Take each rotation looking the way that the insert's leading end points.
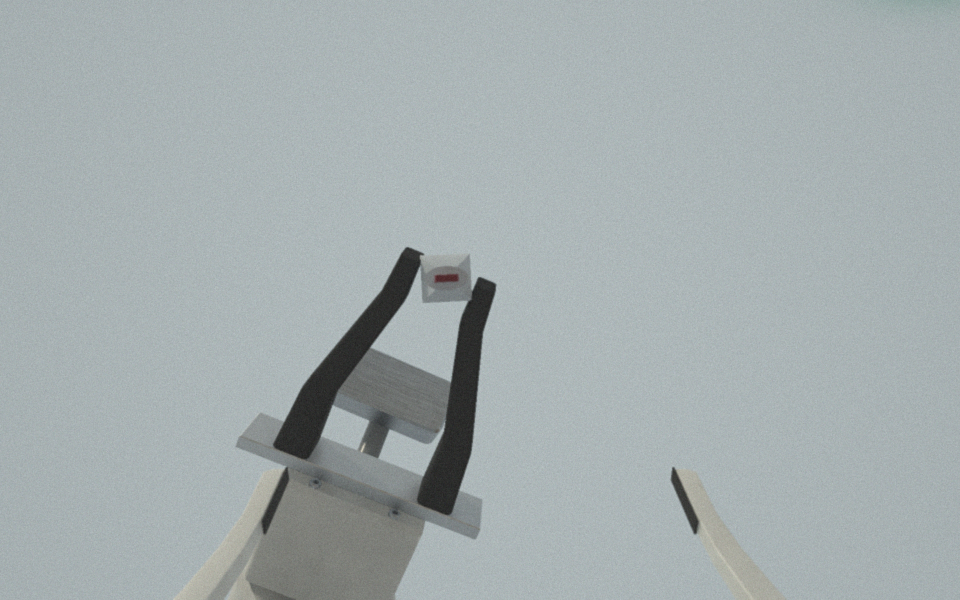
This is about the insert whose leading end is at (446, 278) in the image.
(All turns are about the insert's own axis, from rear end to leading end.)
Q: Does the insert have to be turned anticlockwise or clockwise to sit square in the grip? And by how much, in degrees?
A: 25 deg anticlockwise

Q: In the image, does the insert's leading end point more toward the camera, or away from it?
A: Toward

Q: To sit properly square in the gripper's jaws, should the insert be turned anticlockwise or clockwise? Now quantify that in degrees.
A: 25 deg anticlockwise
